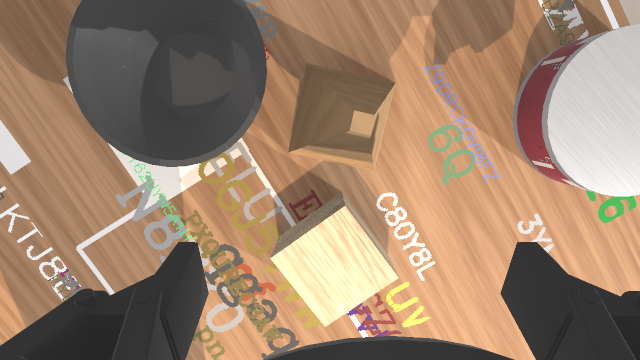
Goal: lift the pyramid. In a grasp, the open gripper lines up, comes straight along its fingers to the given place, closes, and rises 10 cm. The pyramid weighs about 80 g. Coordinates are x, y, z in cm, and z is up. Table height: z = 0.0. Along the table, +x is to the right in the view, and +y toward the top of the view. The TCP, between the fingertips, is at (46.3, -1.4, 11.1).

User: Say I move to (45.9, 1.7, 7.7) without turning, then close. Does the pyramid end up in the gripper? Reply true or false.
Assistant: true

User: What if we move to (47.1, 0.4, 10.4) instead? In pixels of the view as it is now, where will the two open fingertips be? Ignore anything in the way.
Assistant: (230, 210) and (526, 210)

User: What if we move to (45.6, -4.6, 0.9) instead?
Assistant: (248, 250) and (410, 250)
